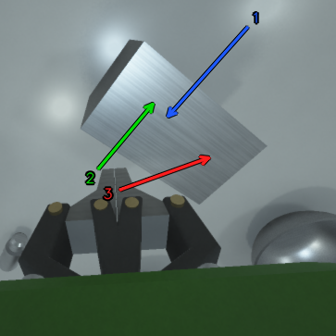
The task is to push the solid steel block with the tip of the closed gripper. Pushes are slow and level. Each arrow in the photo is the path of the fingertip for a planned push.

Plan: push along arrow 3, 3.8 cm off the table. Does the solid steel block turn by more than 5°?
Yes

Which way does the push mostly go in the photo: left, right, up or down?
right
